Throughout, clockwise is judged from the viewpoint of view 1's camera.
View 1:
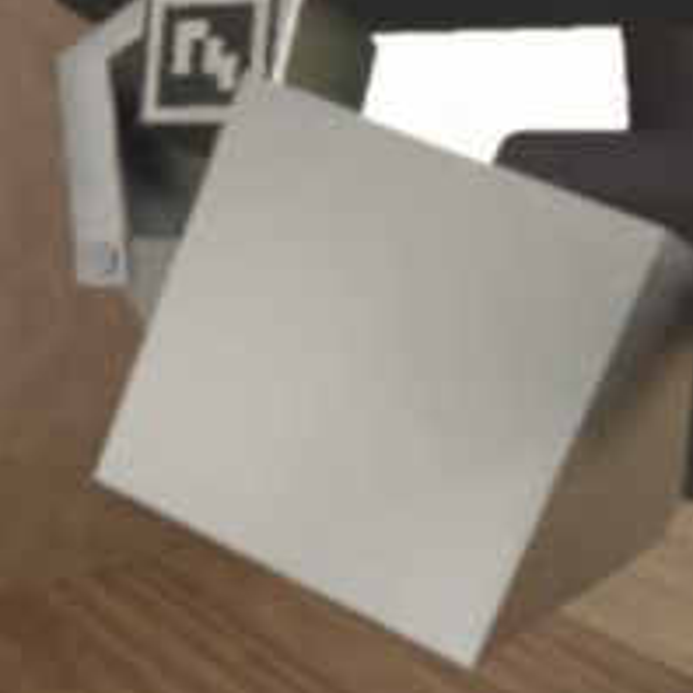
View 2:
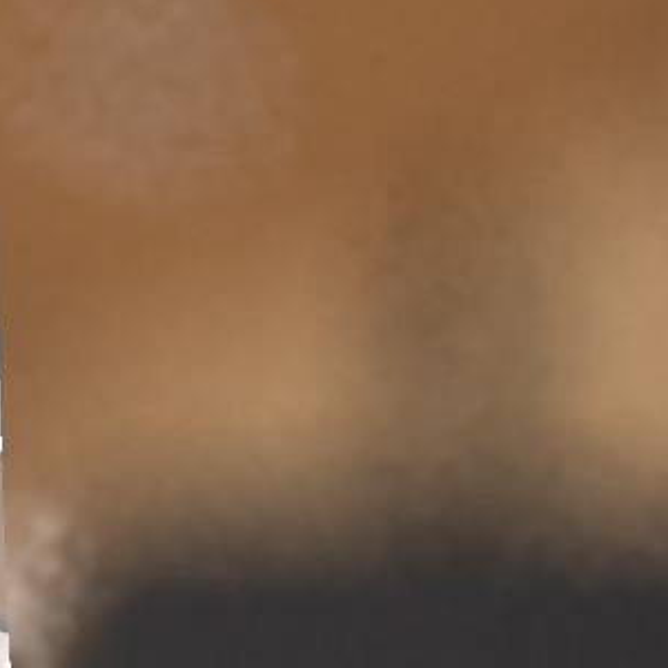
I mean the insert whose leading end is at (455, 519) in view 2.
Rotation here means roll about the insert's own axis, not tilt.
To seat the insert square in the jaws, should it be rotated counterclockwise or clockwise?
Counterclockwise
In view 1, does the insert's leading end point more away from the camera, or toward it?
Toward
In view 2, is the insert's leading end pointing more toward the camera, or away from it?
Away
